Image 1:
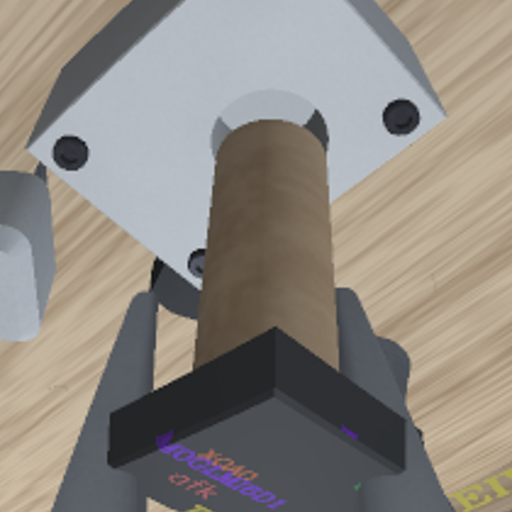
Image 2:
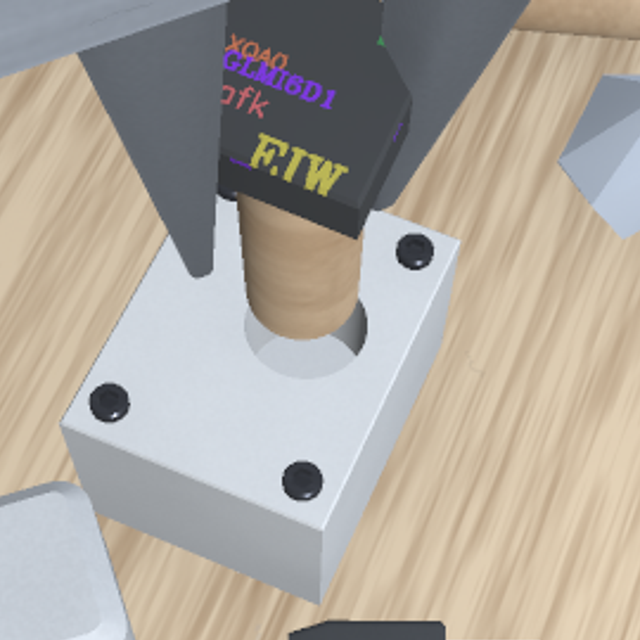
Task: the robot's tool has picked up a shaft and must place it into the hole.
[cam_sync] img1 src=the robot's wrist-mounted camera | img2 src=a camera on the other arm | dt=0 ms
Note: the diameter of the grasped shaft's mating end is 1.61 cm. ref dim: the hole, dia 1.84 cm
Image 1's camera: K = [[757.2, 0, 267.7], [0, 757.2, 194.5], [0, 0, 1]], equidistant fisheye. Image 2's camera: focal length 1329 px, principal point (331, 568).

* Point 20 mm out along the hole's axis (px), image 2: (306, 245)
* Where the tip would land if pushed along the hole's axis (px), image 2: (302, 319)
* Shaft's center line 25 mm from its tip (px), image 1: (268, 293)
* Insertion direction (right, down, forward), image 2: [-0.02, 0.36, 0.93]
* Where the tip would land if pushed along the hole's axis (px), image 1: (269, 136)
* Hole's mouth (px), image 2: (306, 324)
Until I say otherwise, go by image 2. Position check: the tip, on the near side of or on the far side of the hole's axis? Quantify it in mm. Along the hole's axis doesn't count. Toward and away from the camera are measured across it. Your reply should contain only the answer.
1.0 mm to the far side
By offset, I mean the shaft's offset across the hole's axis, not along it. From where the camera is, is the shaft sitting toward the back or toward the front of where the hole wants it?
back
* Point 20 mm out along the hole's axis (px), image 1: (275, 217)
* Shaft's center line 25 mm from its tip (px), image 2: (301, 198)
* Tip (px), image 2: (302, 287)
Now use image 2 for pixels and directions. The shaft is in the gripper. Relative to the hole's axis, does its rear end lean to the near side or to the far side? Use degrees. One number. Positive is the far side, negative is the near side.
-7
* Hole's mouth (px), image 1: (269, 142)
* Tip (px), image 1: (271, 164)
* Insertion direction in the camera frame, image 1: [-0.04, -0.56, 0.83]
